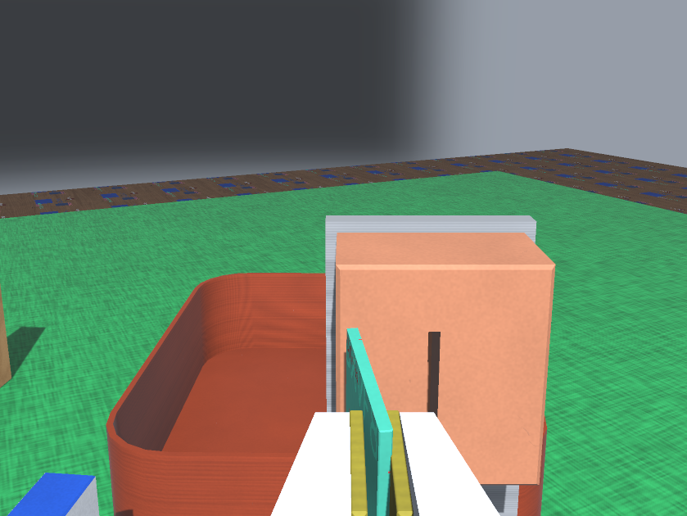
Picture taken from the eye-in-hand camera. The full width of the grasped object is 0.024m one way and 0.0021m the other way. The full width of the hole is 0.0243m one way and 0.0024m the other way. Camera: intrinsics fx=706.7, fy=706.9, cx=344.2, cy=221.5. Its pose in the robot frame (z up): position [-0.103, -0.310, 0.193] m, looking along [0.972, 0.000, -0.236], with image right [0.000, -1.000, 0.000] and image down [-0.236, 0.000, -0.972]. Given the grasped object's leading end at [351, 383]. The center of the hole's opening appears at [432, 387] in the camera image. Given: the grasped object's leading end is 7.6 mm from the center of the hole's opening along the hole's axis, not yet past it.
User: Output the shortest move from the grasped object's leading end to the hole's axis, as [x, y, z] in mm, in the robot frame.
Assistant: [0.0, -16.7, -4.7]

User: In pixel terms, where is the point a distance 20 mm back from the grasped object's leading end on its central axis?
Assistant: [369, 448]

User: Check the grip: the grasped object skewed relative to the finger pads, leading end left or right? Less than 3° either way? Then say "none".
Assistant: Left

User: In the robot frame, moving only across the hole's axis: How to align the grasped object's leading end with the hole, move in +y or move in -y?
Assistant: -y

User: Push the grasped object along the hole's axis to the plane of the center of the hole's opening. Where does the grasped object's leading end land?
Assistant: [351, 366]

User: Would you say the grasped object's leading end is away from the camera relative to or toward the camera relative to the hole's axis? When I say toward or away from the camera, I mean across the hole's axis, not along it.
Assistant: Toward

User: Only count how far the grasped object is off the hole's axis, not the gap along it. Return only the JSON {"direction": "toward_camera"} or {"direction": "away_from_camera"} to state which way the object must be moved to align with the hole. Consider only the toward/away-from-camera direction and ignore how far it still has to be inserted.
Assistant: {"direction": "away_from_camera"}

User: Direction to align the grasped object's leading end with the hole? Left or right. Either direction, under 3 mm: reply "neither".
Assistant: Right

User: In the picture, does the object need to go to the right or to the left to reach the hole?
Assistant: It needs to go to the right.

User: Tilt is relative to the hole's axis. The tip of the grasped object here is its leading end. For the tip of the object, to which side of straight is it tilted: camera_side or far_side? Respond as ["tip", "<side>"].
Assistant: ["tip", "camera_side"]

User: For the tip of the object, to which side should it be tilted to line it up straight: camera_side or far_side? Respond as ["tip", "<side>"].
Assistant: ["tip", "far_side"]

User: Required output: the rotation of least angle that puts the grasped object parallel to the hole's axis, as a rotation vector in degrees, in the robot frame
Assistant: [0, 6, -8]

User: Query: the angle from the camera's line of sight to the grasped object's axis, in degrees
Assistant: 33.3

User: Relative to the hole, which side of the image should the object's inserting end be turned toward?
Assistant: Right

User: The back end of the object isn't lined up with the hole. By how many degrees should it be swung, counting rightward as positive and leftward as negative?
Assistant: -7.4°

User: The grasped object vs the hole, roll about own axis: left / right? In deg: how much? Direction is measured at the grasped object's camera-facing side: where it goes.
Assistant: 0.0°

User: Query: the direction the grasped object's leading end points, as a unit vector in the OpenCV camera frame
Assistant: [-0.15, -0.33, 0.93]

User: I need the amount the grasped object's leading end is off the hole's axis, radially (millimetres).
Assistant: 17.4
